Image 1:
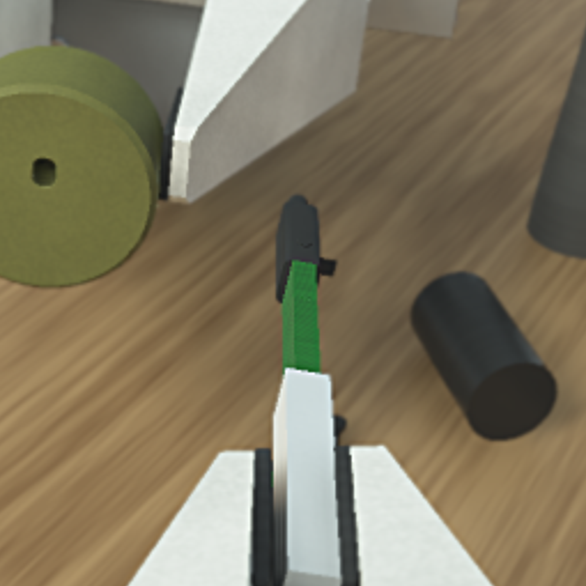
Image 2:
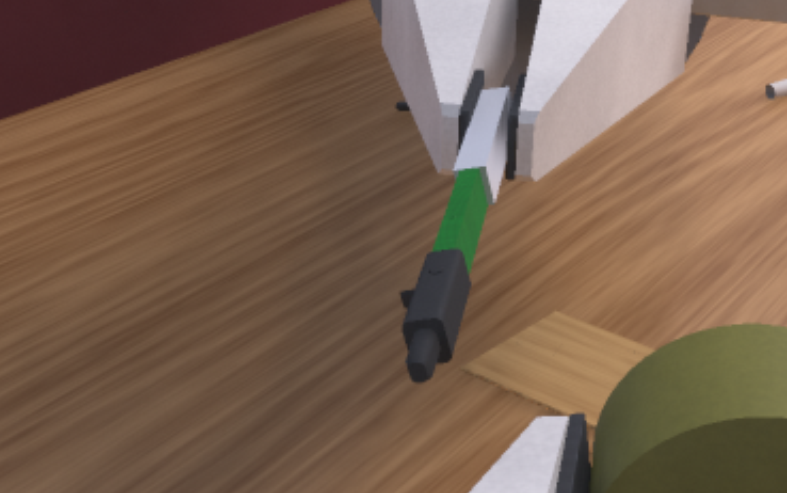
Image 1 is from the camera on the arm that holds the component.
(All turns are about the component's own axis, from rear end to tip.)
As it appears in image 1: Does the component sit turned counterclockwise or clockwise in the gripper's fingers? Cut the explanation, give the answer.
clockwise
